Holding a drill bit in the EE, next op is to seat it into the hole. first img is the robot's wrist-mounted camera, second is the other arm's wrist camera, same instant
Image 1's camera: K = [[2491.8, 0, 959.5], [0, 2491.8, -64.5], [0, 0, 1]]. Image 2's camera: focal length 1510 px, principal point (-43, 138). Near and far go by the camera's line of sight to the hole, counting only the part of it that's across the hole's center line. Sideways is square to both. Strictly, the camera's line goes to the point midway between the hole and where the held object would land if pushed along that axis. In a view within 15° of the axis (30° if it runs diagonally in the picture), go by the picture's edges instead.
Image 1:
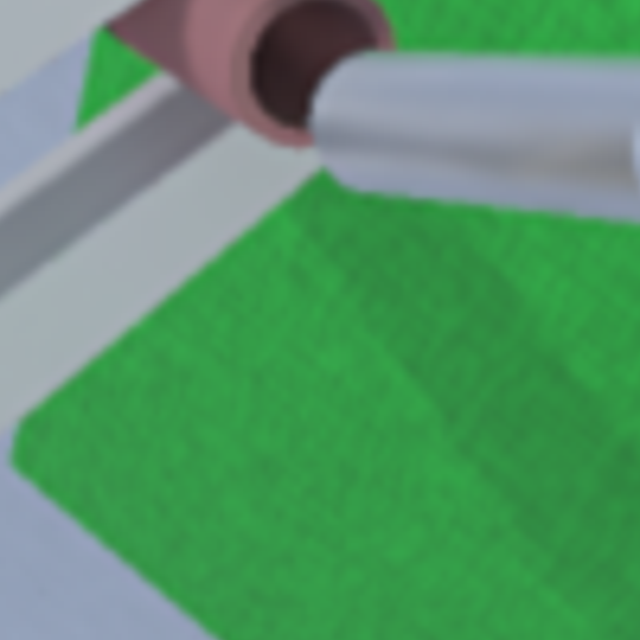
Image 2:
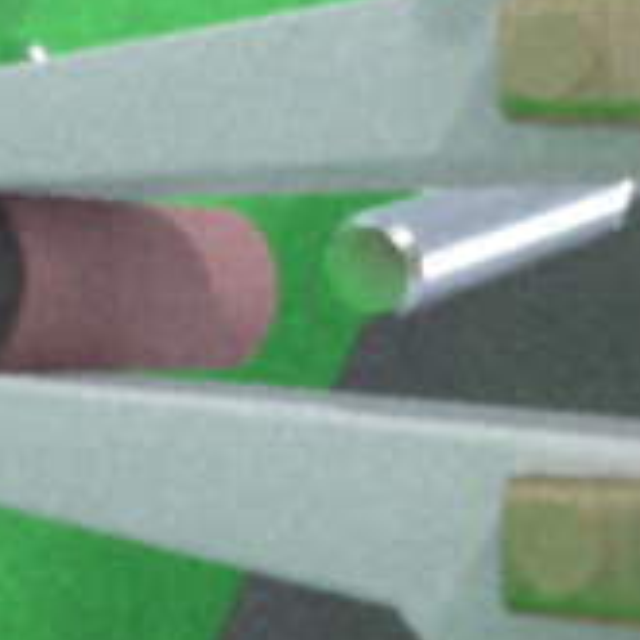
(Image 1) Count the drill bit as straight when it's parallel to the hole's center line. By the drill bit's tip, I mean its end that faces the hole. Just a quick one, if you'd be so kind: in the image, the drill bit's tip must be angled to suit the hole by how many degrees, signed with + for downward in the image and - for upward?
-12°
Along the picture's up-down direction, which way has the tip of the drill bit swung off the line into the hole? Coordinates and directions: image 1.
Downward
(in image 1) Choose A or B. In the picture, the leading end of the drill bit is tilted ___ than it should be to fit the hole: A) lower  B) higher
A
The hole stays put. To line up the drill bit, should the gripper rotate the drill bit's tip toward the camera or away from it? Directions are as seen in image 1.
Rotate the tip 8° toward the camera.
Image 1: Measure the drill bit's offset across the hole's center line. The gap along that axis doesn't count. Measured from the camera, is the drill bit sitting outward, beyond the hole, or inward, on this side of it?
Inward
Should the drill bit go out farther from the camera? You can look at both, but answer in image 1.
Yes
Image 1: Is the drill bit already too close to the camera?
Yes
